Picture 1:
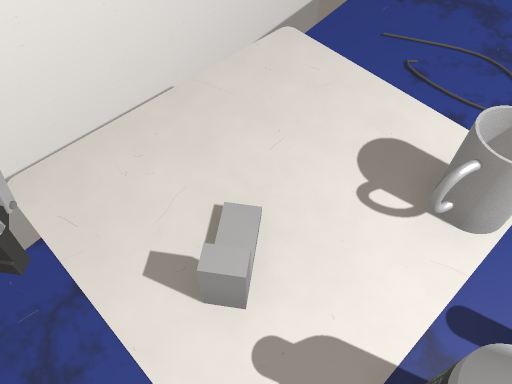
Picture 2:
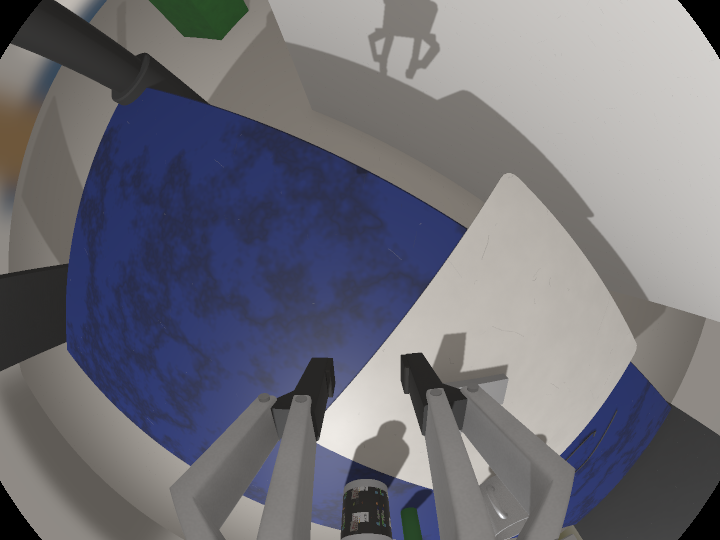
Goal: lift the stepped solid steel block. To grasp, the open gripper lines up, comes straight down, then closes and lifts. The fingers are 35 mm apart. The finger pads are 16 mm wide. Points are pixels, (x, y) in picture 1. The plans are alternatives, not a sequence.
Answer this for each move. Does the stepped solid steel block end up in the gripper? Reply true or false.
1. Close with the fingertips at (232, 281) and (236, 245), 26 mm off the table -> false
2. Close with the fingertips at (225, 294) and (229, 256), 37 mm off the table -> true
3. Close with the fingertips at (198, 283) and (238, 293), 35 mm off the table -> false
